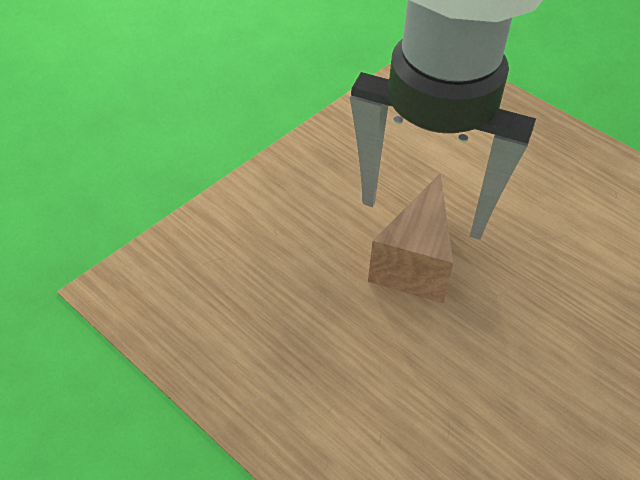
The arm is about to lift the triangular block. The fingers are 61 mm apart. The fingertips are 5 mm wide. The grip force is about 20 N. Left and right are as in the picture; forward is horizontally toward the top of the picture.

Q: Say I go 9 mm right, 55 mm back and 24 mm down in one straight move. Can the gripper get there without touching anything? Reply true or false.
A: false
